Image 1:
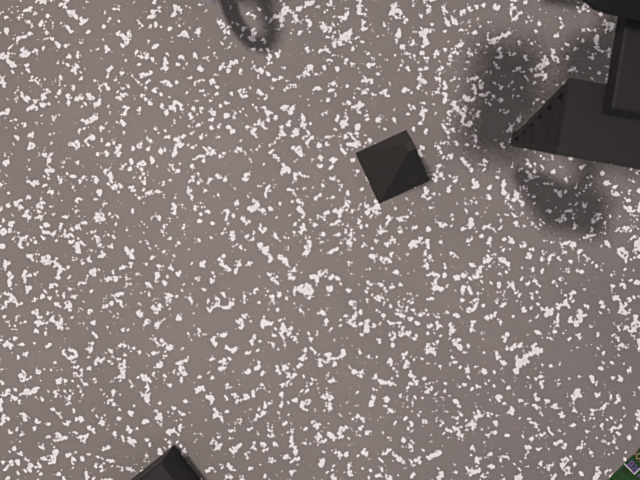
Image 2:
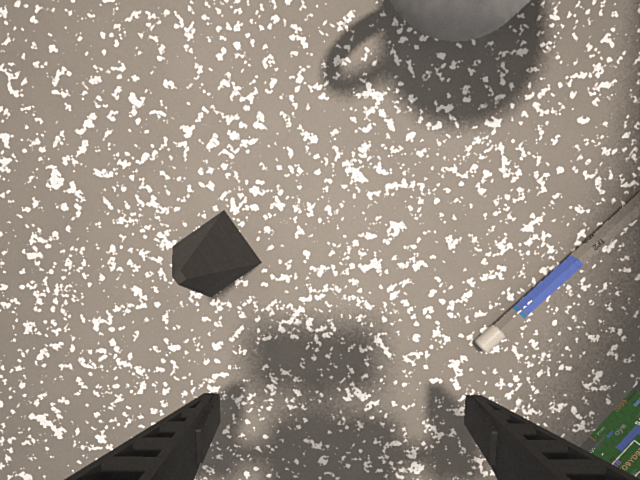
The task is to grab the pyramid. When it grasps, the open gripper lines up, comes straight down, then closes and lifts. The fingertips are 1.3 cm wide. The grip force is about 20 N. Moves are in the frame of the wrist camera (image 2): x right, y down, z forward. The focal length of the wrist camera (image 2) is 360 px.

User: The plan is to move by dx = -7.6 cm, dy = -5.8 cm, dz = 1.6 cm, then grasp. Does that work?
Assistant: Yes

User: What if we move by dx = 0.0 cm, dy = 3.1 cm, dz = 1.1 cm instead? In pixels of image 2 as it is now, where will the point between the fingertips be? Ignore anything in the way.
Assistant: (340, 465)

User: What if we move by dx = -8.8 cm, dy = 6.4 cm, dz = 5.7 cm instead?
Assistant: (185, 471)
